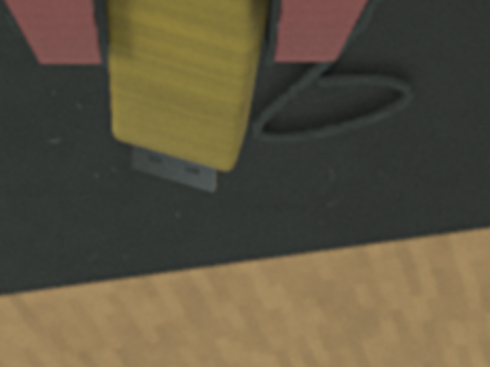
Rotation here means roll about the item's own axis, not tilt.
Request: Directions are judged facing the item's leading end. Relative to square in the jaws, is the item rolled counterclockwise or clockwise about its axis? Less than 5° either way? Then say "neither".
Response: counterclockwise
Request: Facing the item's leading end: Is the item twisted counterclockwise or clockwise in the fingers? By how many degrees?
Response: counterclockwise, 17°
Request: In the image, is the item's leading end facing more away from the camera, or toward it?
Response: away
